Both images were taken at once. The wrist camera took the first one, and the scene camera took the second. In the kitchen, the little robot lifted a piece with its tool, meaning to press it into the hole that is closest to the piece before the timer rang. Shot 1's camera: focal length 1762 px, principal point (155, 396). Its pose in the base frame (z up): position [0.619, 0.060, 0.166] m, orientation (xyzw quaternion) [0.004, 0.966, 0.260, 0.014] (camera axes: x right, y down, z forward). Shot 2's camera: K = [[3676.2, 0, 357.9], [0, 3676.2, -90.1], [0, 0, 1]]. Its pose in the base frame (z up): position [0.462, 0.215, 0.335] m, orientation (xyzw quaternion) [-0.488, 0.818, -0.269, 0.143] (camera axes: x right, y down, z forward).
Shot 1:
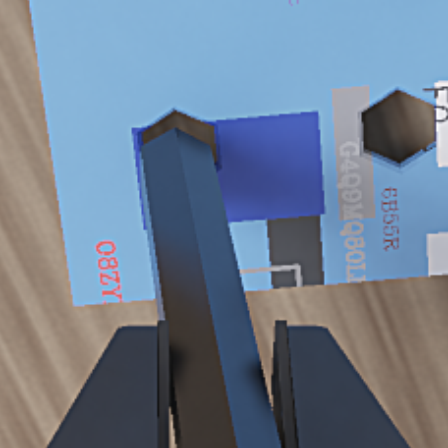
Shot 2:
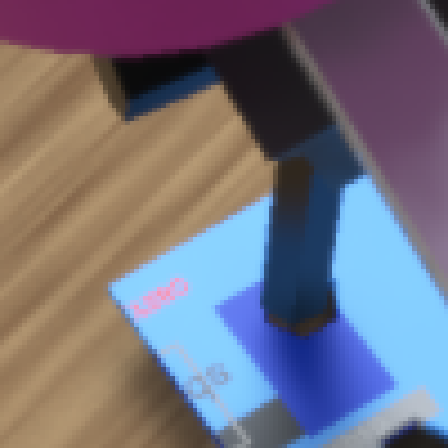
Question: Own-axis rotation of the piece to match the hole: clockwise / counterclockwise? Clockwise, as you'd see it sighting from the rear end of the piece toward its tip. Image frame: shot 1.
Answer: counterclockwise

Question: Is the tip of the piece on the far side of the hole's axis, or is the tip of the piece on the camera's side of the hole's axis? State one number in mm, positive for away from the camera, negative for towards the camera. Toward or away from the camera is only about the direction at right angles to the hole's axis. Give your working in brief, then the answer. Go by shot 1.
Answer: Shot 1: tip at (174, 163), hole at (179, 150)
Shot 2: tip at (293, 294), hole at (301, 300)
Let g be the gap along the axis, d the offset away from shot 1's camera, and s the offset to the right in shot 1
s ≈ -0.4 mm
In shot 1 it looks 1.2 mm out along the axis: 0.38 g + 0.93 d = 1.2
In shot 2 it looks 0.7 mm out along the axis: 0.49 g - 0.4 d - 0.77 s = 0.7
Solving: g = 1.4 mm, d = 0.7 mm
=> 0.7

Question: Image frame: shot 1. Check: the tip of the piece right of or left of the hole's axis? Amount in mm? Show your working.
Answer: Tip at (174, 163), hole at (179, 150)
Gap along the axis ≈ 1.3 mm
Pushed straight in, it lands at (174, 157)
Its miss has a component of 4.3 px left
Scale that way ≈ 10.53 px/mm
Offset = 4.3 / 10.53 = 0.4 mm
=> left, 0.4 mm

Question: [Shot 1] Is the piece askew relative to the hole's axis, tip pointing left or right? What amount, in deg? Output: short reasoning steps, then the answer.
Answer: Tip at (174, 163)
30 mm back along its center line: (200, 306)
If it were straight, that would be at (169, 308)
The difference has a component of 31.9 px right
At about 12.54 px/mm, that's 31.9 / 12.54 = 2.5 mm
Its rear end leans asin(2.5 / 30) = 5° that way, so its tip points left
=> left, 5°
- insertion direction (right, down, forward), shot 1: [0.02, -0.50, 0.86]
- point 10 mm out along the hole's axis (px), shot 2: (302, 251)
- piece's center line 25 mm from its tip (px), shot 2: (308, 181)
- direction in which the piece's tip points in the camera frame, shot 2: [-0.07, 0.52, 0.85]
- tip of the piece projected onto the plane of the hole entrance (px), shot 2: (293, 300)

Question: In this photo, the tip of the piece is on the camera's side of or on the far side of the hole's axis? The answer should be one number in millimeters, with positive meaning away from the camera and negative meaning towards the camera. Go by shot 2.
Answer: 0.0
